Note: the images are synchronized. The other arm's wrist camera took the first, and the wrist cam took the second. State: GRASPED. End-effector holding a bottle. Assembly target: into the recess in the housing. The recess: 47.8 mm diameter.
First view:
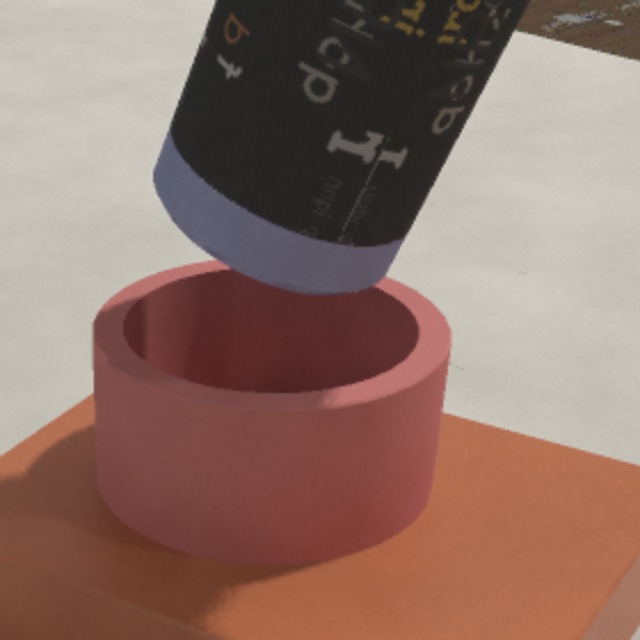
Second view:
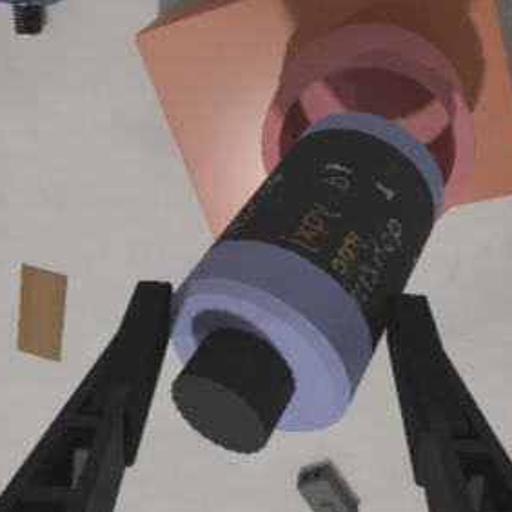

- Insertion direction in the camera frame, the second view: [0.19, -0.42, 0.89]
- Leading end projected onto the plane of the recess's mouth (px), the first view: (264, 322)
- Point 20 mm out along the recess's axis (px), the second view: (362, 183)
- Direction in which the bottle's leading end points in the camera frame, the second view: [0.47, -0.54, 0.70]
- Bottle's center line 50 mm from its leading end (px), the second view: (283, 310)
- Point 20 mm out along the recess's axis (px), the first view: (275, 202)

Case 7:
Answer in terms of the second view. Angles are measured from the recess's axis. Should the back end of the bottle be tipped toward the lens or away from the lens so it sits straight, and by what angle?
Toward the lens, 11.5°
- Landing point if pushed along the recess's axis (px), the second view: (369, 151)
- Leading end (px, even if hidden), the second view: (368, 176)
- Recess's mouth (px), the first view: (269, 324)
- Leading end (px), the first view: (268, 226)

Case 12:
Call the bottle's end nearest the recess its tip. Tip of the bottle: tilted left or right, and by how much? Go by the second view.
Right by 17.8°

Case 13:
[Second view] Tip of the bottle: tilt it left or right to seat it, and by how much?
Left by 17.8°
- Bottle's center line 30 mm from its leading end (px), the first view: (350, 40)
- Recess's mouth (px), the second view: (365, 151)

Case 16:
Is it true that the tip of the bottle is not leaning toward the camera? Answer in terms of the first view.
Yes

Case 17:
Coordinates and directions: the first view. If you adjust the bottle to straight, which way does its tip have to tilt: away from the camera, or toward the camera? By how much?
Toward the camera, 5.9 degrees
